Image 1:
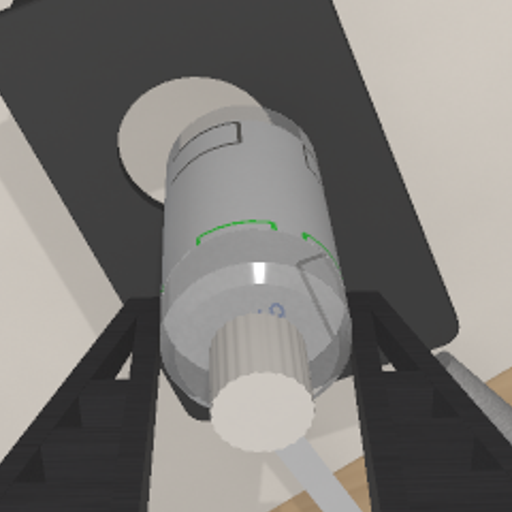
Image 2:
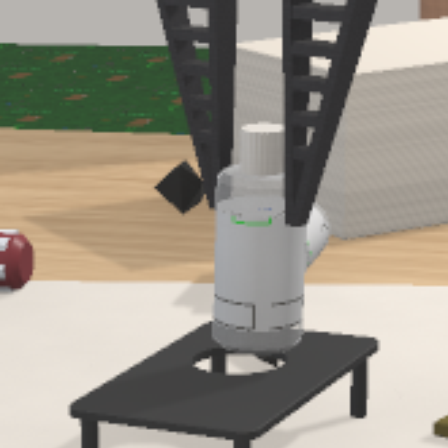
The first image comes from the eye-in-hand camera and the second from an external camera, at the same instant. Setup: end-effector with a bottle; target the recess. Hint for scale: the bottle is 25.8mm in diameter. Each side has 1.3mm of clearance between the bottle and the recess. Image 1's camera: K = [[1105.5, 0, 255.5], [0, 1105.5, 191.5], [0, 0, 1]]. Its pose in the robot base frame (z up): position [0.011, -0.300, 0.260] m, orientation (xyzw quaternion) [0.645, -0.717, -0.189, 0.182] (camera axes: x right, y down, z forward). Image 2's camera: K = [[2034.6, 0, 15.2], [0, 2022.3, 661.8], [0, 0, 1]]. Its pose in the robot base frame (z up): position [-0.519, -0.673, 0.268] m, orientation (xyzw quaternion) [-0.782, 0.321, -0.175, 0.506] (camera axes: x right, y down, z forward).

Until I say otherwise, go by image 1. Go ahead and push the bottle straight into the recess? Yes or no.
No. Swing the bottle's back end 2 deg to the left, pivoting on its leading end. Move the bottle 7.7 mm to the left. Then slide it straight in.
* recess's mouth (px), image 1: [197, 150]
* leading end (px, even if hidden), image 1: [241, 168]
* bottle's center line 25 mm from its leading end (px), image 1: [248, 247]
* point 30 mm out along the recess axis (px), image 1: [191, 243]
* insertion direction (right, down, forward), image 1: [-0.02, -0.51, 0.86]
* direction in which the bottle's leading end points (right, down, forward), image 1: [-0.05, -0.50, 0.87]
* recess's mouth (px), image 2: [239, 359]
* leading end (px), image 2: [257, 343]
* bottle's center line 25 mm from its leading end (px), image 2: [259, 259]
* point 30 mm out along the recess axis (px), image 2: [238, 260]
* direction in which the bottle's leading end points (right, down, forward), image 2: [0.02, 0.89, 0.45]
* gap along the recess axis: 6.6 mm
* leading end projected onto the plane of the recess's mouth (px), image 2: [257, 364]
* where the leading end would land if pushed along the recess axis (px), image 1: [241, 150]
